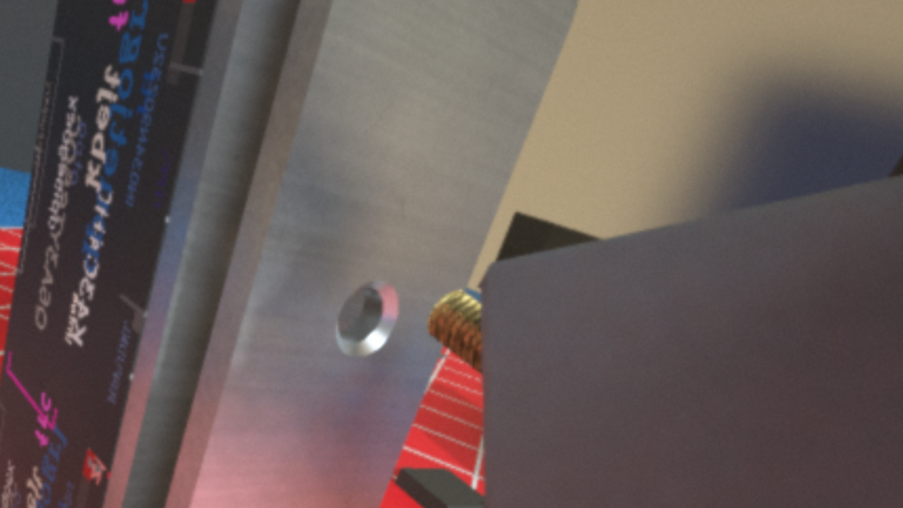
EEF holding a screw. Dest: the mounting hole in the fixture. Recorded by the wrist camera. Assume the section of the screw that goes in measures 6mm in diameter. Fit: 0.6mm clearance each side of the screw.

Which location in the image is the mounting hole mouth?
(367, 319)
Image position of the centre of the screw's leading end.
(446, 313)
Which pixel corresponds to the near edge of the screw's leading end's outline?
(433, 306)
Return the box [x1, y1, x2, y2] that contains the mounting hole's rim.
[344, 290, 390, 347]
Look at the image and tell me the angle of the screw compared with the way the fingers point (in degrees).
38 deg
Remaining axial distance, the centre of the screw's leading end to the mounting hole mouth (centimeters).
1.0 cm
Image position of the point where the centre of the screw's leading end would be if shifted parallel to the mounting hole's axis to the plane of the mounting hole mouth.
(386, 285)
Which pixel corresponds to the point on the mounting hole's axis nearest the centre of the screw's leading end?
(424, 350)
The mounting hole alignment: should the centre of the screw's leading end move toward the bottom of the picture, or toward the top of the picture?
Down
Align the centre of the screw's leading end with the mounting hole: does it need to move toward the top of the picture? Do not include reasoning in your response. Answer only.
No
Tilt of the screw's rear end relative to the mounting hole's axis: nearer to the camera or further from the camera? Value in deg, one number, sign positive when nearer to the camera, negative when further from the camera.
-5
